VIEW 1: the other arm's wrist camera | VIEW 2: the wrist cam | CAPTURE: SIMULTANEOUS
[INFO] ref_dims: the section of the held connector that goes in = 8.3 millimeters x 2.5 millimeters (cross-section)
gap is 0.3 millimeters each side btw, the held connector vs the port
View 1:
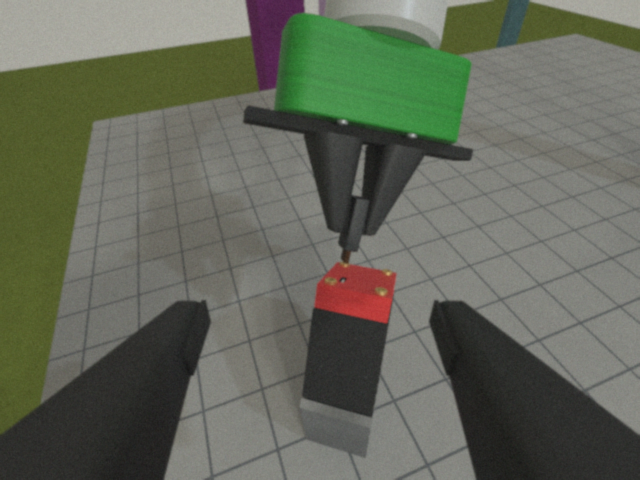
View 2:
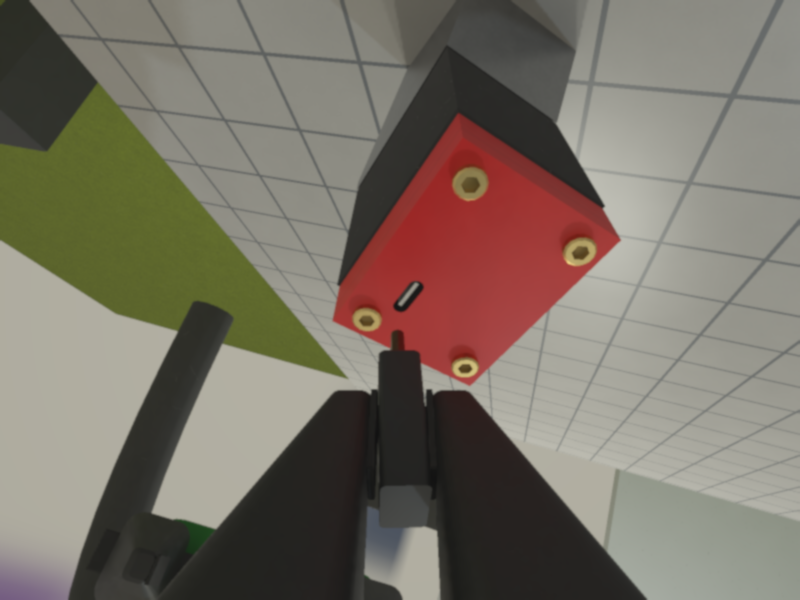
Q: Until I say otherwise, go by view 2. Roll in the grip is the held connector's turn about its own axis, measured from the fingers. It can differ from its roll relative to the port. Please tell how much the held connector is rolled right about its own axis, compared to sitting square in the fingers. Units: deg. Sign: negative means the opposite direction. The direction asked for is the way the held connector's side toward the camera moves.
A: 3

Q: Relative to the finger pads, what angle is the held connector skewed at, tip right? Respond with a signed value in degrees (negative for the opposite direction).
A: -2

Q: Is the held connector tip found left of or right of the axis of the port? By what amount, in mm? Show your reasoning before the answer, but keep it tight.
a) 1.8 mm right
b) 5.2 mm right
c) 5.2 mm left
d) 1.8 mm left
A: Tip at [396, 344], port at [408, 296]
Gap along the axis ≈ 11.0 mm
Pushed straight in, it lands at [398, 308]
Its miss has a component of 9.0 px left
Scale that way ≈ 4.87 px/mm
Offset = 9.0 / 4.87 = 1.8 mm
Answer: d

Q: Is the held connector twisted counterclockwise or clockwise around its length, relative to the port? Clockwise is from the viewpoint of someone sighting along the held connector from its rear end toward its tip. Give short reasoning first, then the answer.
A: Across its tip, its midline runs from [390, 344] to [403, 344]
Matched to the port, that would run from [391, 342] to [402, 346]
So it's rolled about 29° counterclockwise
Answer: counterclockwise

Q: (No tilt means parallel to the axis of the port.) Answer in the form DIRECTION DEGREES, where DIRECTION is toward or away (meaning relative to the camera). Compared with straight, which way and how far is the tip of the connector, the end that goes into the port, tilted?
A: toward 3

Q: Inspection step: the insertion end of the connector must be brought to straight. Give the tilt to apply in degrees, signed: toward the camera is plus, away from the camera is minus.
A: -3°

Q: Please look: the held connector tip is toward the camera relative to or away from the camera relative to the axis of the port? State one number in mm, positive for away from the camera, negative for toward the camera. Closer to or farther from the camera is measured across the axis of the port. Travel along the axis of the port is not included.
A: 3.2

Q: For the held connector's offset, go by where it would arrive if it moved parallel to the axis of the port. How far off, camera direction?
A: 3.2 mm too far from the camera.

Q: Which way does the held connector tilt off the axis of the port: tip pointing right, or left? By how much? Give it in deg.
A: left, 4 degrees

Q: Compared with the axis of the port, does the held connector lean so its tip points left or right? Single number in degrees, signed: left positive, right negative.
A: 4
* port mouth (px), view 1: [342, 279]
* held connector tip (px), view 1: [344, 261]
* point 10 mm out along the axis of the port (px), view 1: [345, 261]
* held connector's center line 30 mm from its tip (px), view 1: [357, 203]
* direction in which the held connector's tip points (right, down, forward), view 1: [-0.20, 0.95, 0.24]
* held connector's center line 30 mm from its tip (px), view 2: [403, 490]
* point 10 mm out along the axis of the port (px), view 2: [407, 328]
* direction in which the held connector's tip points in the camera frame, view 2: [-0.04, -0.65, 0.75]
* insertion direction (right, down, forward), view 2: [0.03, -0.61, 0.79]
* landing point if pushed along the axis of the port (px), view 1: [341, 281]
